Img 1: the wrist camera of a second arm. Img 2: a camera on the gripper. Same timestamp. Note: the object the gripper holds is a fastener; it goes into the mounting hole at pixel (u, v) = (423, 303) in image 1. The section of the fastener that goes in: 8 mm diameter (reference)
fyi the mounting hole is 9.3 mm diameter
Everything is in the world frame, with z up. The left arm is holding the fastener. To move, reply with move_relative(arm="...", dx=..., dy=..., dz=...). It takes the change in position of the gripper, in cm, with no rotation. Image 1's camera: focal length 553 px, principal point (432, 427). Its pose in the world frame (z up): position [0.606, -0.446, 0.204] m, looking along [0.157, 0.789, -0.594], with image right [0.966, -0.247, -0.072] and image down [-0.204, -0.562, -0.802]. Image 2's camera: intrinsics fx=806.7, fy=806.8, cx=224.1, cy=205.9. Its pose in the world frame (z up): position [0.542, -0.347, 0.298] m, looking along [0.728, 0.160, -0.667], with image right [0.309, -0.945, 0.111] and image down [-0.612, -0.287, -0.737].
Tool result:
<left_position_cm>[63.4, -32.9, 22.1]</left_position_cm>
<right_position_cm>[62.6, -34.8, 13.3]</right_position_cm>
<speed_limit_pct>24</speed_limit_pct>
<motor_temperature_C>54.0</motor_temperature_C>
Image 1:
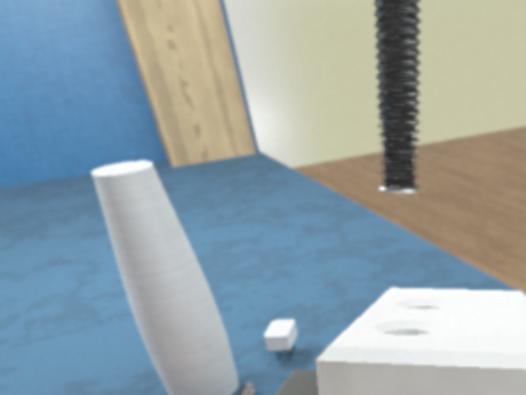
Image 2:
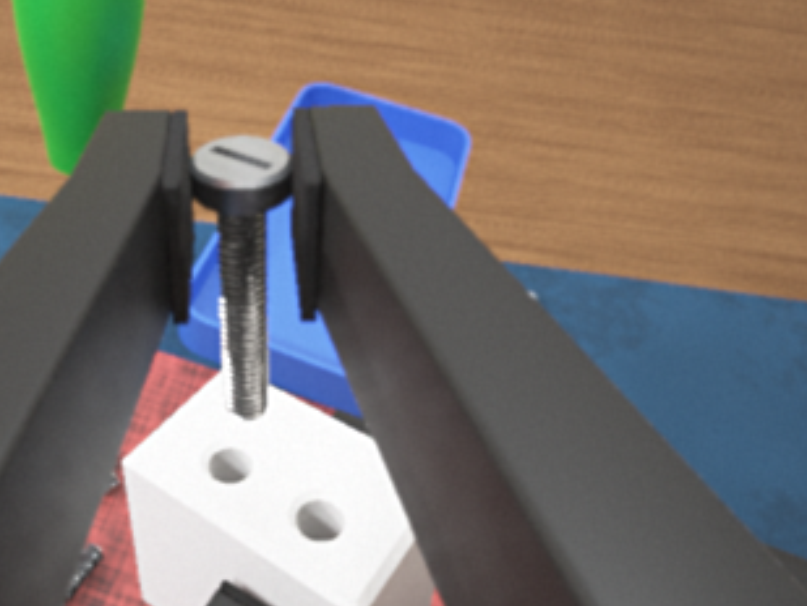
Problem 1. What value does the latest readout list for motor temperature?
54.0 C
